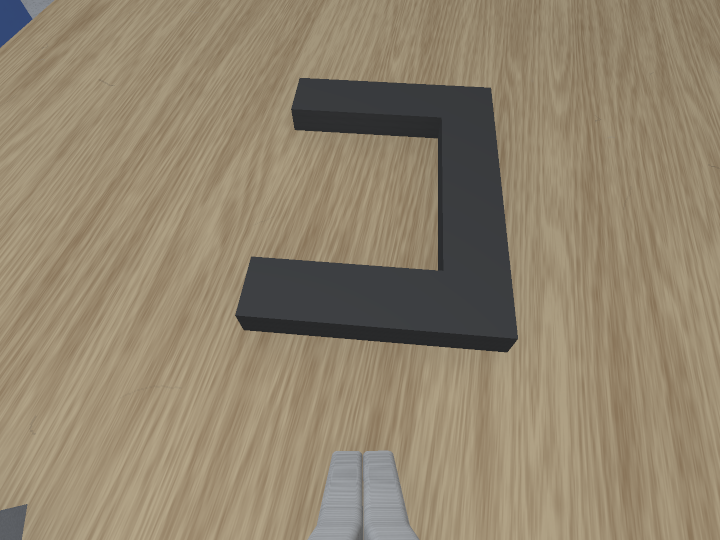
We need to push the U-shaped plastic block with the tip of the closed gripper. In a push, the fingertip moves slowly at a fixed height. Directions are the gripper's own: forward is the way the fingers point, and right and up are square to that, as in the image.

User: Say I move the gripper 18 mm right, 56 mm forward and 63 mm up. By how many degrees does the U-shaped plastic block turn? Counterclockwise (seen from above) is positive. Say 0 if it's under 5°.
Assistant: 0

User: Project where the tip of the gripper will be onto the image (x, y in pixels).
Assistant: [404, 249]

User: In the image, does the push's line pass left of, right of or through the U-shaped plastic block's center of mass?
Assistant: Through it

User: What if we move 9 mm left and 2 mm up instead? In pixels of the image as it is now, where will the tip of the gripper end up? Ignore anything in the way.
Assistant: [334, 461]

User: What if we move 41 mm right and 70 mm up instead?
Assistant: [501, 249]
